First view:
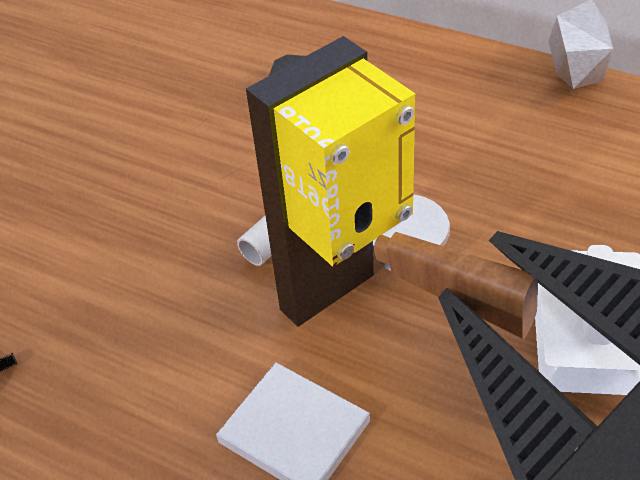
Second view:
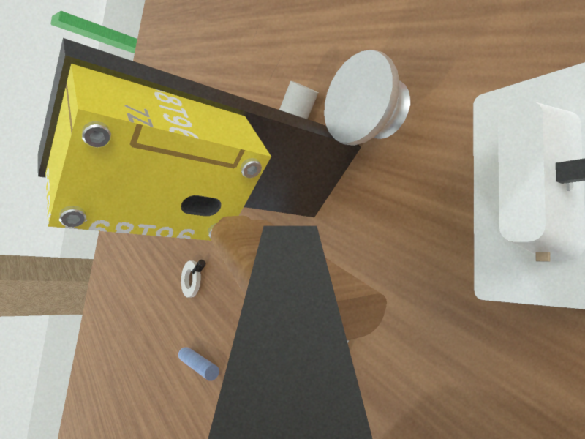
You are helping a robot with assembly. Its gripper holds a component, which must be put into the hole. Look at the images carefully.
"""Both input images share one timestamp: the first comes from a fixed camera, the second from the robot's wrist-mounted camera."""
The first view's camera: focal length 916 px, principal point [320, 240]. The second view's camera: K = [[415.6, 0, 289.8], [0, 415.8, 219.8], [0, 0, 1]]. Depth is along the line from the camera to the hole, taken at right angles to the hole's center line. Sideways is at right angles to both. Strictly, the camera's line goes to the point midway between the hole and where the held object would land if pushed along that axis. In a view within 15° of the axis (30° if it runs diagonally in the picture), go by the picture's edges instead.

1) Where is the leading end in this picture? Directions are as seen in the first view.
[379, 247]

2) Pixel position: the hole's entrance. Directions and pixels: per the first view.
[363, 217]

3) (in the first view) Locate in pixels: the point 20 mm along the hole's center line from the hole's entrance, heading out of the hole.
[401, 248]

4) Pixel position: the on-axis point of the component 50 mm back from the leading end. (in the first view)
[507, 298]

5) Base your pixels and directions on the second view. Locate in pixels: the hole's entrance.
[201, 206]

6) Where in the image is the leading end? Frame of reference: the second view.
[233, 224]

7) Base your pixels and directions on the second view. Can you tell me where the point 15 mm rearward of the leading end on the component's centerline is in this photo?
[253, 243]

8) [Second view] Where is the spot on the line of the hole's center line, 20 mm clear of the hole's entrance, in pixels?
[218, 247]

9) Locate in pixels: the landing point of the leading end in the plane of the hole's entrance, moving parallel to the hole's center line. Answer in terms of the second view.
[226, 209]

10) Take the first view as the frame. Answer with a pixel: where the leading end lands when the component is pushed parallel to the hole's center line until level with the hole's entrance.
[364, 235]

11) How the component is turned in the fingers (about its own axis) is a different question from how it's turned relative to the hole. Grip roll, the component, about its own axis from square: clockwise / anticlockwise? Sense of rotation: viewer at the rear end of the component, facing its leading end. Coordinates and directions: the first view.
clockwise

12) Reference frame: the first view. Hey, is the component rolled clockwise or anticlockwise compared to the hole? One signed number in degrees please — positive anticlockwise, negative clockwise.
+10

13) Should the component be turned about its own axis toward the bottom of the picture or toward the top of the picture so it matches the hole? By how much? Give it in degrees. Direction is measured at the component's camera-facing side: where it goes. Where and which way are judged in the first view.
up, 10°

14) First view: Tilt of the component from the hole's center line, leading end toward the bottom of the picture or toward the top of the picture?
down

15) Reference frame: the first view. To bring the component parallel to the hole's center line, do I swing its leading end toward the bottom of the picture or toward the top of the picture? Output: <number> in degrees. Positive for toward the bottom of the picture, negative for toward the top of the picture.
-17

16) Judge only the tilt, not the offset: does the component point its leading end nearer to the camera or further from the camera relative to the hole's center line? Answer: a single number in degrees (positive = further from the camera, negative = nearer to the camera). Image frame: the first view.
-9

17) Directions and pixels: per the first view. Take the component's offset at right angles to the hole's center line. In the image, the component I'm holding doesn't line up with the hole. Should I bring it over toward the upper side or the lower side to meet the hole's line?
upper

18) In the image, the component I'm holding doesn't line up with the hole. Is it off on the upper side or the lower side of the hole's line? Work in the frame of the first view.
lower

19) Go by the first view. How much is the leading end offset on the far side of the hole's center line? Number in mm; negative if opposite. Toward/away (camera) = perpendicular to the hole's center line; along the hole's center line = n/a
+8.3

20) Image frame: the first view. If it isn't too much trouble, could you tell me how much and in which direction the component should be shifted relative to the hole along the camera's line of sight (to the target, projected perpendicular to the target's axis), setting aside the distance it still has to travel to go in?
8.3 mm toward the camera

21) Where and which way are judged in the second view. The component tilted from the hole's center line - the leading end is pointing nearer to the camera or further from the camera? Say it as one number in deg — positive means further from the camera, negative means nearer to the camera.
+15

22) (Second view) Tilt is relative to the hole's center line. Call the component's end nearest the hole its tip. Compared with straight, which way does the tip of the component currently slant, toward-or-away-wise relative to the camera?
Away from the camera

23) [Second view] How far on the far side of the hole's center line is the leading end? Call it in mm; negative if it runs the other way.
+6.0

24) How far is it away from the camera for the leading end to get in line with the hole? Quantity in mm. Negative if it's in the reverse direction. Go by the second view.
-6.0

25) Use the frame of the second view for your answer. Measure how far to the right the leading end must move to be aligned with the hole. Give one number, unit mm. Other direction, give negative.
-7.4

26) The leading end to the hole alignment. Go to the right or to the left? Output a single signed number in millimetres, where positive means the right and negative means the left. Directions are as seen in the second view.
-7.4
